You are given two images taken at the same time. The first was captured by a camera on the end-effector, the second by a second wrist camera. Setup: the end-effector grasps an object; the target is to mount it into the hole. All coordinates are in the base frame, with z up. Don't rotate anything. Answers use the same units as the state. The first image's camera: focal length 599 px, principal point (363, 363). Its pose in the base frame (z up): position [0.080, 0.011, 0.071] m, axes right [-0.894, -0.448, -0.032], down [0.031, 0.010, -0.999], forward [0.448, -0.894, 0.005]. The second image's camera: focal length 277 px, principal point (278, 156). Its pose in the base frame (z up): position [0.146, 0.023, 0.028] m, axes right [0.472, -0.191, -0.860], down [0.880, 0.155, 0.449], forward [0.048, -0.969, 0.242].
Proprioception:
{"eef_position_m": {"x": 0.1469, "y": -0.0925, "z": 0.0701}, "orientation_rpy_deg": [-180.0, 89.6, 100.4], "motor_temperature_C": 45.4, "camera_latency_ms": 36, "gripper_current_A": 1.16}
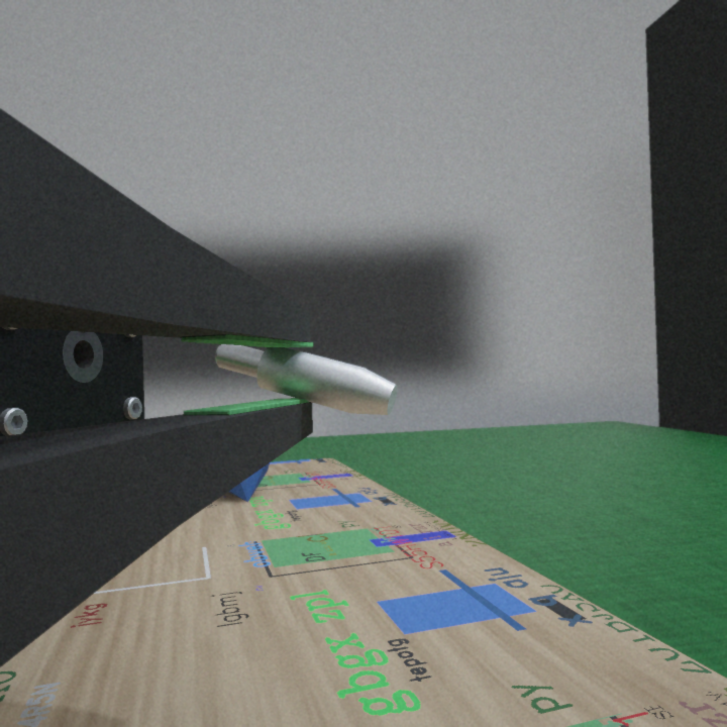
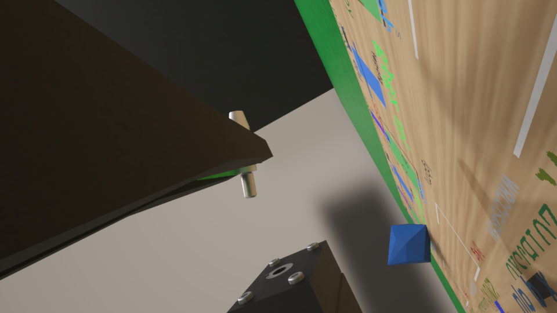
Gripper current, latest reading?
1.16 A
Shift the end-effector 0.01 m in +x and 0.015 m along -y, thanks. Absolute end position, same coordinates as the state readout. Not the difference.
{"x": 0.1569, "y": -0.1075, "z": 0.0701}
